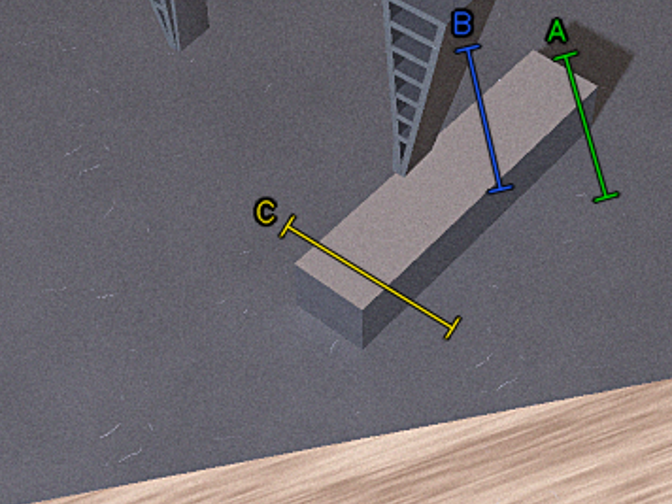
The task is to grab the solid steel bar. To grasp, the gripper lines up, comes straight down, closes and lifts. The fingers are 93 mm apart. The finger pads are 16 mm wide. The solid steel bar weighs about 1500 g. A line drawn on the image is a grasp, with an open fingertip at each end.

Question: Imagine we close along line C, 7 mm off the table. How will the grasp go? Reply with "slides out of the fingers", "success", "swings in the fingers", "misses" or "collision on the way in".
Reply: swings in the fingers
